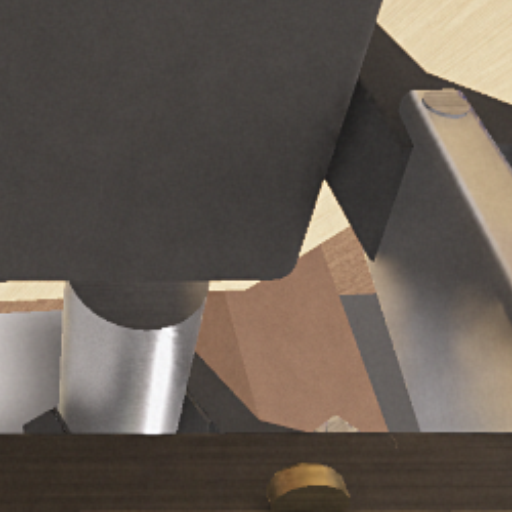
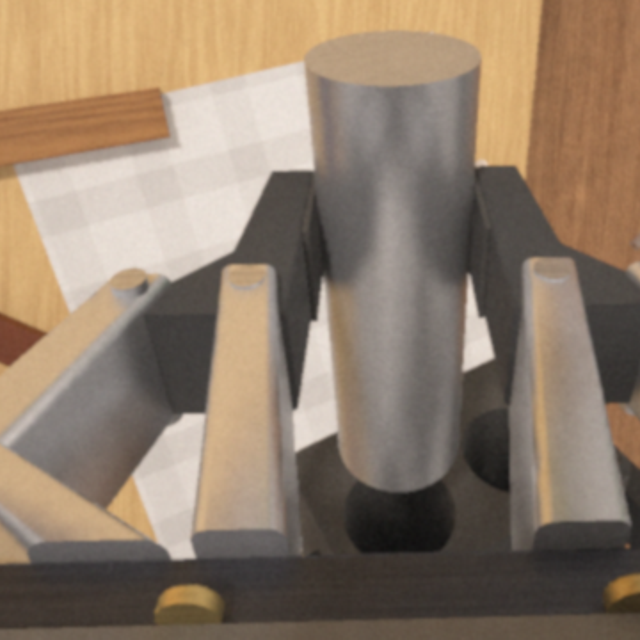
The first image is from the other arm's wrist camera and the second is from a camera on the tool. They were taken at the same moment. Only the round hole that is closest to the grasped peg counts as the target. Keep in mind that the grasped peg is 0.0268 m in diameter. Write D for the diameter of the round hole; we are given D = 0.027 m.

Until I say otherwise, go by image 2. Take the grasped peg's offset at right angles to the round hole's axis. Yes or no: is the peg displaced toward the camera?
No
